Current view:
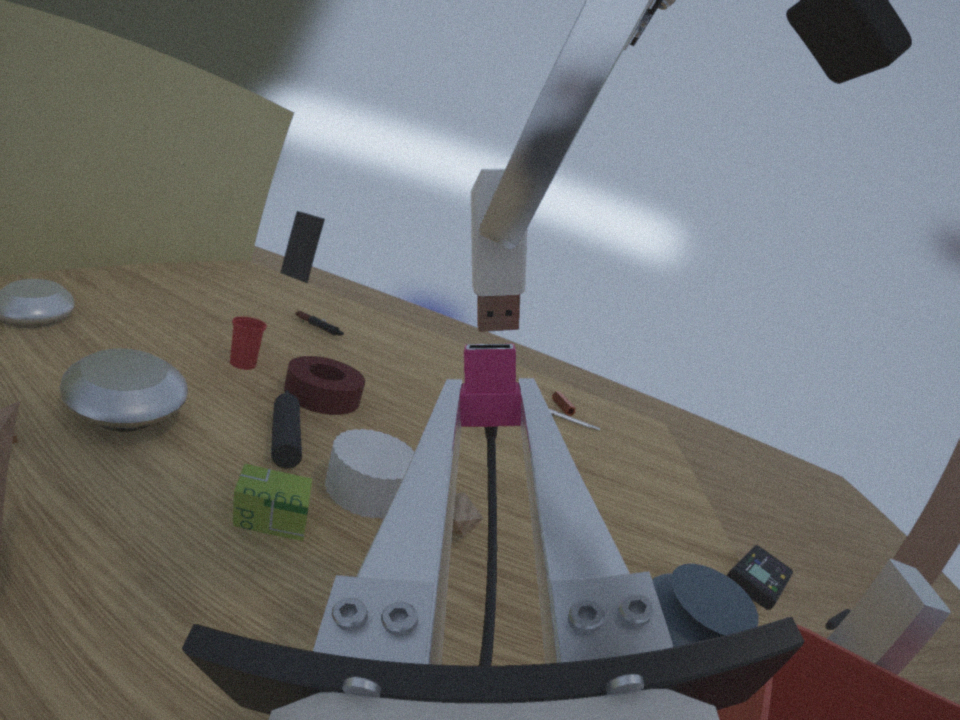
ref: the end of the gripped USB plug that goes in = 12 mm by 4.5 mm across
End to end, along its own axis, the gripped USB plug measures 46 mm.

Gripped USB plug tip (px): [498, 327]
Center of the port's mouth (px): [489, 346]
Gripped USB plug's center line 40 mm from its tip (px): [499, 191]
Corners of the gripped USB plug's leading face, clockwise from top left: [477, 325], [516, 323], [519, 330], [478, 332]
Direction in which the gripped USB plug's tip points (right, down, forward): [0.01, 0.86, 0.51]
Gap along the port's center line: 6 mm
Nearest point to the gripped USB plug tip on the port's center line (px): [489, 327]
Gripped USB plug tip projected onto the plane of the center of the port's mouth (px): [498, 347]
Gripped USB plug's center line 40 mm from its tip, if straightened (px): [495, 191]
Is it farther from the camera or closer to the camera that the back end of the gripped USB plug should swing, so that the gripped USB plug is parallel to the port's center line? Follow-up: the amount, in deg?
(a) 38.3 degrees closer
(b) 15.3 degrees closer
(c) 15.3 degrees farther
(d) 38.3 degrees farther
c
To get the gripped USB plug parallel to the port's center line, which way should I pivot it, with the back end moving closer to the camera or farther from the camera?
Farther
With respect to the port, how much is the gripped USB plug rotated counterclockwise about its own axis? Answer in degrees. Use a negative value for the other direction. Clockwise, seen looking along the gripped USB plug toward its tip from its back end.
7.0
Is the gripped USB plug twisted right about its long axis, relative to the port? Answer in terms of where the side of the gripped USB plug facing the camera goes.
Yes
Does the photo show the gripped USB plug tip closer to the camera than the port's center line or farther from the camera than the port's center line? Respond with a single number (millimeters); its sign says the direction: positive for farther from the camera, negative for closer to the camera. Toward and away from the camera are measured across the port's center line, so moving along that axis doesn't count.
-1
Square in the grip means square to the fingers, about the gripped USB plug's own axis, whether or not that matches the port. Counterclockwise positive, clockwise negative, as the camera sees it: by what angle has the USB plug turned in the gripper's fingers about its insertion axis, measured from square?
10.7°
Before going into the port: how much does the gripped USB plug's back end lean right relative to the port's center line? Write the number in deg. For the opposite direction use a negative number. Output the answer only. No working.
1.1
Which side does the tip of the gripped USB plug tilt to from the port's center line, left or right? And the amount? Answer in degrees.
Left, 1.1 degrees
